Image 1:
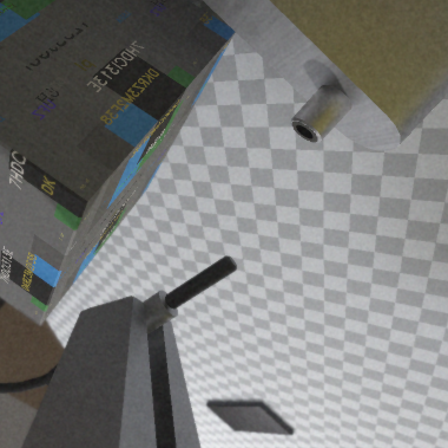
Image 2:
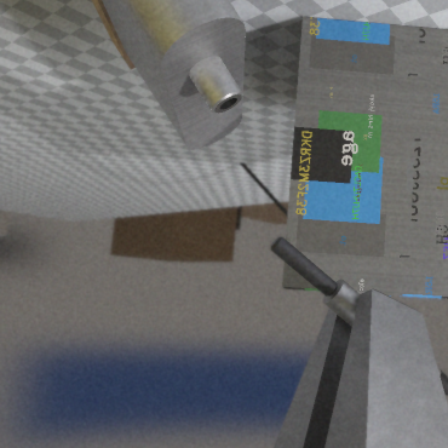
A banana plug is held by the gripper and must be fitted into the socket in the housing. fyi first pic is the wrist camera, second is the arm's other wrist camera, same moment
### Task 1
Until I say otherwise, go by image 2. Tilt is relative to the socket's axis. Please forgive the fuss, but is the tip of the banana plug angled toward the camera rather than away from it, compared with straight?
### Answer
Yes
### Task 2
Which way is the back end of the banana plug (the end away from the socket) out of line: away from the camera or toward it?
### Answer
Away from the camera
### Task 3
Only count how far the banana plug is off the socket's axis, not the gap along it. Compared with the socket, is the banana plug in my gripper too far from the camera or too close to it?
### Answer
It's too close to the camera.
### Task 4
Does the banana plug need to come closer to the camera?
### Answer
No.
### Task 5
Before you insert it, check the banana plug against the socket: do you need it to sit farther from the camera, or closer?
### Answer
Farther
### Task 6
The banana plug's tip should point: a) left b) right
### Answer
b
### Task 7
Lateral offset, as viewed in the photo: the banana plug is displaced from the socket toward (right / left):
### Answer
Left
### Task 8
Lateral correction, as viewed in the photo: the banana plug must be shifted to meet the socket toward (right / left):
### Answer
Right
